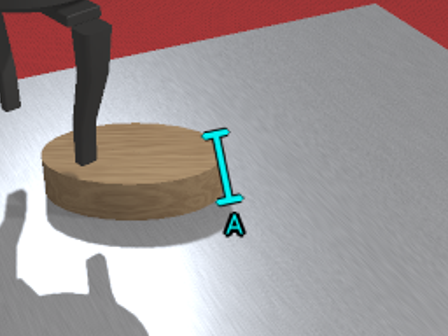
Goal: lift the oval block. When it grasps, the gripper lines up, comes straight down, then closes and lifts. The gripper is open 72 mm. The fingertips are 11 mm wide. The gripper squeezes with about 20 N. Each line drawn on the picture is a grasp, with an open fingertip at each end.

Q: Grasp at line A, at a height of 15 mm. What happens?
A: A finger catches its edge, and pushes it aside.
